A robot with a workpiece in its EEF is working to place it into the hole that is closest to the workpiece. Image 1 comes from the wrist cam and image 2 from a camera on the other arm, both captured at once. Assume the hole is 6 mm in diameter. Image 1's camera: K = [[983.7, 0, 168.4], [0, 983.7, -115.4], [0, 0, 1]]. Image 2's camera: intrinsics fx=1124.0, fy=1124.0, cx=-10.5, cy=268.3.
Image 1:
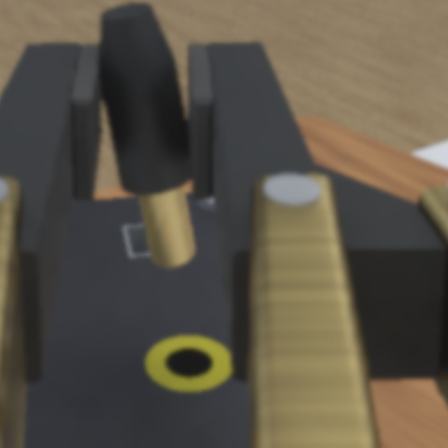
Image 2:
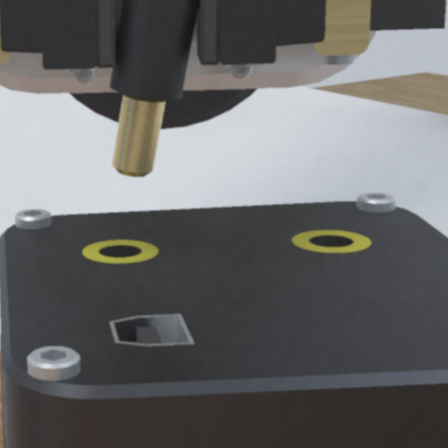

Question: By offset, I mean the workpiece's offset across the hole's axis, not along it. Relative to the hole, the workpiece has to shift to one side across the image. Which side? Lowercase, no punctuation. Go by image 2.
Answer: left

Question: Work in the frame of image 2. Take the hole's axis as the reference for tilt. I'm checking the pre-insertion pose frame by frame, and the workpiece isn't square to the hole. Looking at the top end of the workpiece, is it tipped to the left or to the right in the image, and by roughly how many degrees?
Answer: To the right, about 10°

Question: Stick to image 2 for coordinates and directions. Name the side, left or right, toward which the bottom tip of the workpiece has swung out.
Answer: left

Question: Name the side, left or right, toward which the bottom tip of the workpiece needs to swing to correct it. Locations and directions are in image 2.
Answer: right

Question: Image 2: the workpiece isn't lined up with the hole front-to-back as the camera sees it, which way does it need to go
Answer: back, away from the camera
